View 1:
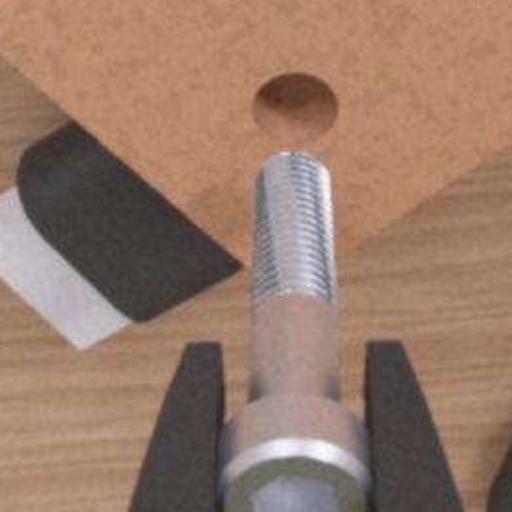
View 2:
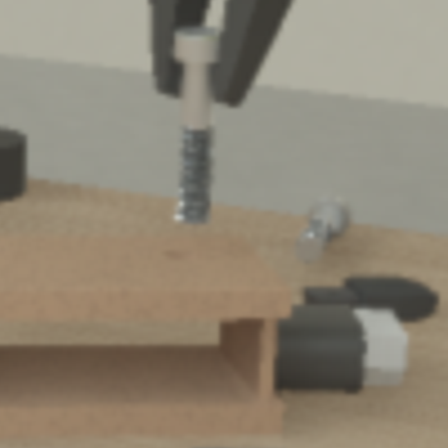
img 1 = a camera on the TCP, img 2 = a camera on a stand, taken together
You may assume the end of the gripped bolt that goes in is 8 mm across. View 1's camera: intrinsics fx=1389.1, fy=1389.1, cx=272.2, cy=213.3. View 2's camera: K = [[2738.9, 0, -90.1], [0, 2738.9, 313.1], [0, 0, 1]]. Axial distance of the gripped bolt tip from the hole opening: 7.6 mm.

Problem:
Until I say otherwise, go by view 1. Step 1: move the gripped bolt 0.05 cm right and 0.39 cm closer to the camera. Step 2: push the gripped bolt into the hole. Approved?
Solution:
Not yet. Swing the gripped bolt's rear end 4° farther from the camera, pivoting on its tip. Then make that move, and push it straight in.
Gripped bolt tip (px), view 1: (292,182)
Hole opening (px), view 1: (295,109)
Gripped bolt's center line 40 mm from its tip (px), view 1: (294,459)
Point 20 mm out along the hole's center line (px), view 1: (299,227)
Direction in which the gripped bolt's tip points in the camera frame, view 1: [0.01, -0.57, 0.82]
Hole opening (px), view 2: (182,255)
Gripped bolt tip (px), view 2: (193,220)
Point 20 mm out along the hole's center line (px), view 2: (187,170)
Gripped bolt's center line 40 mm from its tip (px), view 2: (200,52)
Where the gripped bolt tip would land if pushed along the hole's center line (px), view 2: (192,252)
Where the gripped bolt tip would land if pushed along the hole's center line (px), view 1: (291,139)
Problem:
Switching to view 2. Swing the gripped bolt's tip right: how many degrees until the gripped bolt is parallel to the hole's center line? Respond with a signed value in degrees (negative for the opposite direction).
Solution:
-1
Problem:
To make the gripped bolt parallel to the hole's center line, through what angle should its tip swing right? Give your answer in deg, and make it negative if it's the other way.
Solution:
-1
